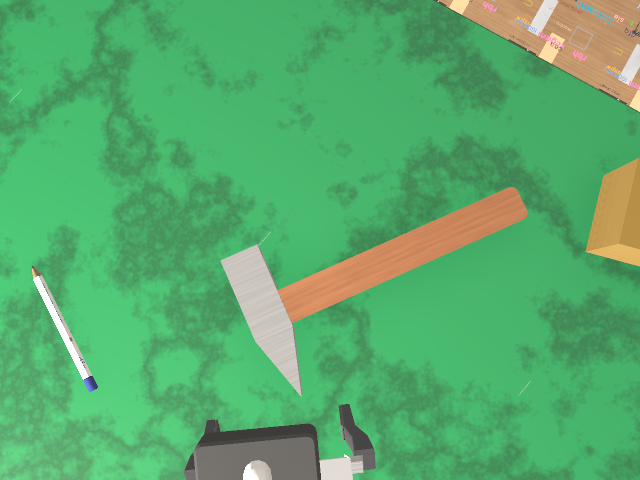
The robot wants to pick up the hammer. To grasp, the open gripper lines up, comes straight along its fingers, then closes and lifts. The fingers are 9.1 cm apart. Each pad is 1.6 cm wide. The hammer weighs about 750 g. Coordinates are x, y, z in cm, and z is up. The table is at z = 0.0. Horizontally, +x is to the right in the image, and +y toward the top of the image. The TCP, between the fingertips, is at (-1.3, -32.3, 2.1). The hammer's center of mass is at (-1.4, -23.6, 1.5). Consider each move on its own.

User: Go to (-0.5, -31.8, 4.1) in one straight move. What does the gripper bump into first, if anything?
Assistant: Nothing

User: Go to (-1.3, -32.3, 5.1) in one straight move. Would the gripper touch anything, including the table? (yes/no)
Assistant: no
